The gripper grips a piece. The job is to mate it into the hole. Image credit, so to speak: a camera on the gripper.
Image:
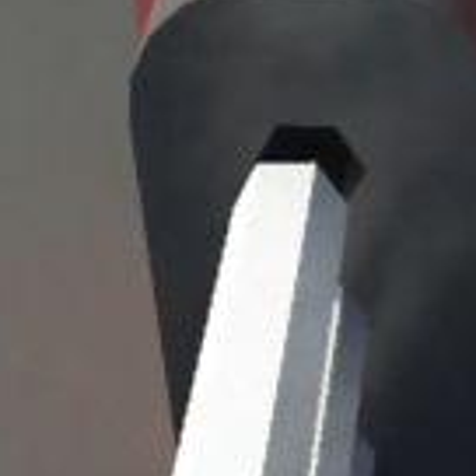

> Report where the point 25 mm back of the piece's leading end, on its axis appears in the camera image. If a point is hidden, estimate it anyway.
(253, 413)

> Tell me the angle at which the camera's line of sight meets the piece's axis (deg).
30.9 deg

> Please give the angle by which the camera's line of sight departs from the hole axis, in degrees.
34.4 deg

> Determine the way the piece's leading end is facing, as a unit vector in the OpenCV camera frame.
[0.00, -0.66, 0.75]

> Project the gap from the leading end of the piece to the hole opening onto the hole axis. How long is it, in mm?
9 mm

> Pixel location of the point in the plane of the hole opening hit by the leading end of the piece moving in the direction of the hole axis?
(305, 136)

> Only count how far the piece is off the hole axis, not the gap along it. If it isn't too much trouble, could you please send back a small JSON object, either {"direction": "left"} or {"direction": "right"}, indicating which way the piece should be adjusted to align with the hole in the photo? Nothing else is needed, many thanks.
{"direction": "right"}

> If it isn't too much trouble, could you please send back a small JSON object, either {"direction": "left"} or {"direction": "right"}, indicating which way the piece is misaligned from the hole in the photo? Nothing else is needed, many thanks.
{"direction": "left"}

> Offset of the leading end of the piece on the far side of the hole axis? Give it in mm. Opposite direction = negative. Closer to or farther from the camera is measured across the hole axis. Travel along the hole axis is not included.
-3

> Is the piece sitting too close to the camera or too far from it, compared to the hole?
Too close

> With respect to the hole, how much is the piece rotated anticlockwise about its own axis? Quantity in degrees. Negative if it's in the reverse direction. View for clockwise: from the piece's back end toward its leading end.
3.2

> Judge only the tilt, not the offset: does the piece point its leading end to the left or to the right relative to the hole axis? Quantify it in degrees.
left, 0.1 deg

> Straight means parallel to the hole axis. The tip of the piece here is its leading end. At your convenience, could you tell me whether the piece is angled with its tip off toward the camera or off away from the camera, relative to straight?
Away

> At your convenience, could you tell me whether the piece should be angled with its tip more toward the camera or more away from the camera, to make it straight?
Toward
